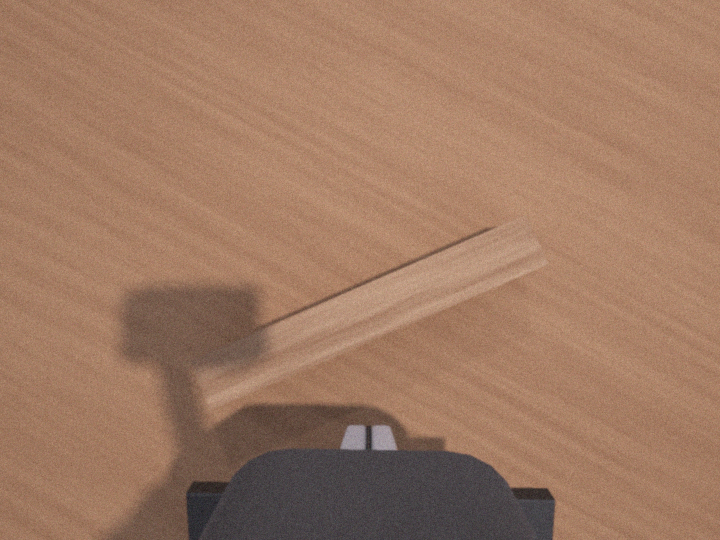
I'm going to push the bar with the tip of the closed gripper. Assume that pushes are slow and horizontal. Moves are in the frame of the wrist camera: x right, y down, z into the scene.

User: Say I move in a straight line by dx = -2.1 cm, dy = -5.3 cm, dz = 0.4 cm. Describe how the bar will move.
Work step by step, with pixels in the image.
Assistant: The push goes from [368, 437] to [319, 312].
In the image, it goes mostly up.
The center of mass is at [368, 310].
The push's line passes left of the center of mass.
Pushing up, left of the center of mass, turns it clockwise.
Answer: It slides, and turns clockwise by about 20° (seen from above).

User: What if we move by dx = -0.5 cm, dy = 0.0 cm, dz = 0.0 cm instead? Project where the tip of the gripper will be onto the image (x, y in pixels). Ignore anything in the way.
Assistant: [355, 437]

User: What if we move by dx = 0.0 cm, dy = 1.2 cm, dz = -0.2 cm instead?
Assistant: [368, 468]

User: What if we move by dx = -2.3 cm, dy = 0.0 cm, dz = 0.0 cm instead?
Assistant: [314, 437]
